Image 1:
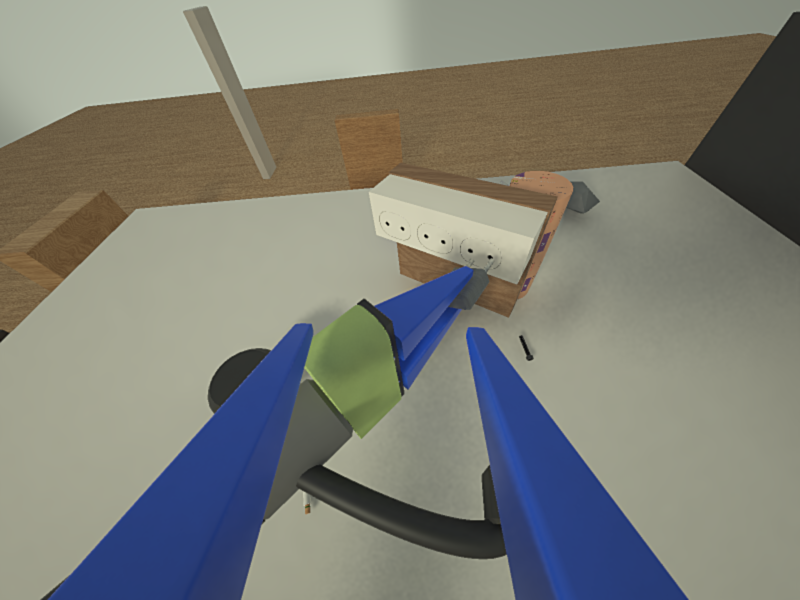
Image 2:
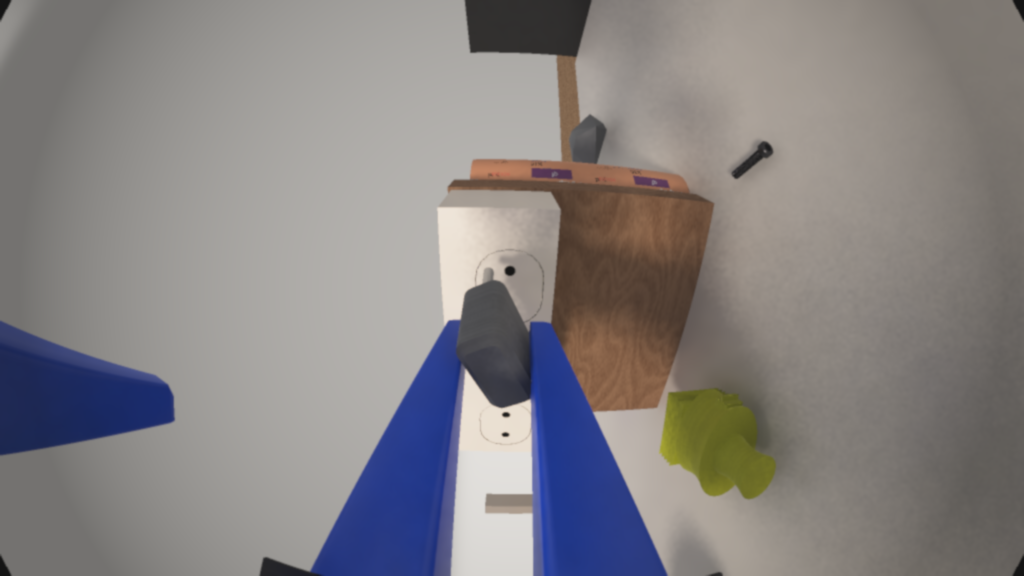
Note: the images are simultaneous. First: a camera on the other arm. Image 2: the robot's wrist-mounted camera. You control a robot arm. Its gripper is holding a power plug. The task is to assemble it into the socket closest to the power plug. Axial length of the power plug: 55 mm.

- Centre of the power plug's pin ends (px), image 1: (482, 260)
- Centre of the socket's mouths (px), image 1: (480, 254)
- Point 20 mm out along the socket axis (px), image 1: (471, 267)
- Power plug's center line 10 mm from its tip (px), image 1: (476, 267)
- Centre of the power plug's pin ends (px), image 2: (497, 289)
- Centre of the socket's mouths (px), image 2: (509, 289)
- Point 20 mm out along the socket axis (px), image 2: (509, 311)
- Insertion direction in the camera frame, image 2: [-0.01, -0.45, 0.89]
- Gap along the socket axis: 12.1 mm
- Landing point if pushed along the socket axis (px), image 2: (498, 277)
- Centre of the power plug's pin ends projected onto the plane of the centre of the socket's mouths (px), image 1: (487, 251)
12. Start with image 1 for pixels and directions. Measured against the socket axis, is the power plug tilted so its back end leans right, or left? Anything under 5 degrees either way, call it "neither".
neither
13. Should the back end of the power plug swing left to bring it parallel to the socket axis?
No
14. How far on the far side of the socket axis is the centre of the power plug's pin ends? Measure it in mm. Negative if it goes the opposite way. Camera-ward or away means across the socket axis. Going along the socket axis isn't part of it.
-6.7
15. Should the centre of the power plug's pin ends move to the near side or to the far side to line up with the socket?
Far side
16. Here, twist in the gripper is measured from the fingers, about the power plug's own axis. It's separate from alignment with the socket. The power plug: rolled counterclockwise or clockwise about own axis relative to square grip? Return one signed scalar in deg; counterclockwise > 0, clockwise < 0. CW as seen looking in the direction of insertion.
+25
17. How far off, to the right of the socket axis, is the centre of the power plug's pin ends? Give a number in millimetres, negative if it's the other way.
+4.5
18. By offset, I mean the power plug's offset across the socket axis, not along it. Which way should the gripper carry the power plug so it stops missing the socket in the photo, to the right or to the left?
It should carry it to the left.
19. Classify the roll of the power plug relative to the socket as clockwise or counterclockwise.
Counterclockwise
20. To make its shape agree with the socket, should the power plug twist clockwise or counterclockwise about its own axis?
Clockwise
